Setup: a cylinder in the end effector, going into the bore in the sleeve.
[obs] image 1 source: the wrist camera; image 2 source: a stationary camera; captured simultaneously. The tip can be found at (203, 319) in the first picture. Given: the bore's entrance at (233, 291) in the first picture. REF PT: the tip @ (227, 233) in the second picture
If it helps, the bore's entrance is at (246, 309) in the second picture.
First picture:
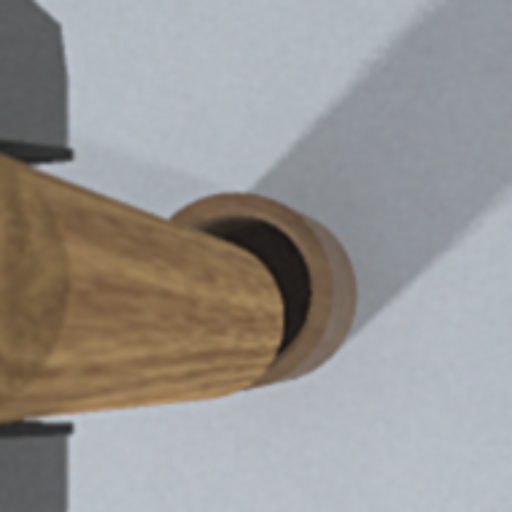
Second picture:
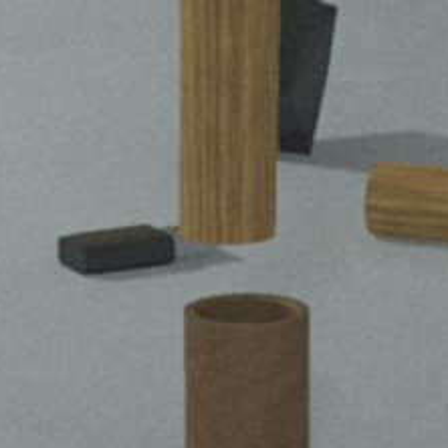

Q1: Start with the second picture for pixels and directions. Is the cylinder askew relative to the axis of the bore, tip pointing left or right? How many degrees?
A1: left, 1 degree
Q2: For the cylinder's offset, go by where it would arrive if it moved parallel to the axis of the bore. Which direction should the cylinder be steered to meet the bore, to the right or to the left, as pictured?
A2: It should be steered to the right.
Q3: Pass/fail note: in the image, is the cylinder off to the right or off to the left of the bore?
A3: Off to the left
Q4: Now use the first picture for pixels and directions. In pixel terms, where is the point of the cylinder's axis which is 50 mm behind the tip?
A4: (109, 307)
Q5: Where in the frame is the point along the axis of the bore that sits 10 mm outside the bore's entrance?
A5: (220, 290)
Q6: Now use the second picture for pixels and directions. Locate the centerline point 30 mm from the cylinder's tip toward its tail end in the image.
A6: (229, 67)
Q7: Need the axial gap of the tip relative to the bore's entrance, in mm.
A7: 14 mm
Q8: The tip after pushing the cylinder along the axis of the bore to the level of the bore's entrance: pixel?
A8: (227, 308)
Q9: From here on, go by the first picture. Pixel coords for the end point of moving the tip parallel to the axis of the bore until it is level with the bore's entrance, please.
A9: (223, 319)
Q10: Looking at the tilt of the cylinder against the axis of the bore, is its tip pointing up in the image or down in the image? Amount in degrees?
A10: down, 1 degree
